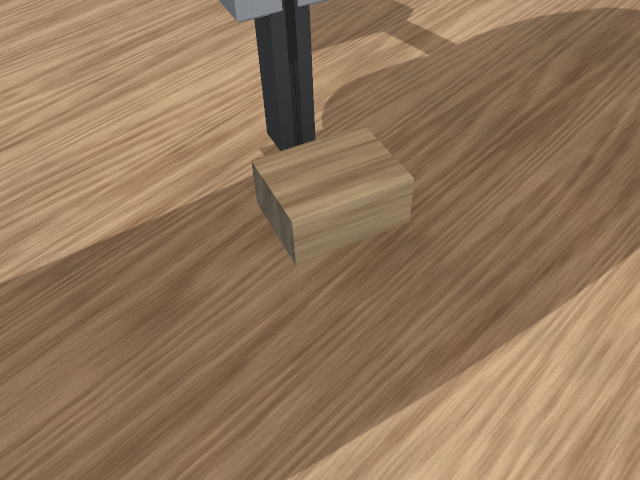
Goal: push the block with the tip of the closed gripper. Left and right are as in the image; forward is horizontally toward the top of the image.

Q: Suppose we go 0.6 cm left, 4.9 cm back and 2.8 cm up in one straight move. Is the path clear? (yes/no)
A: no
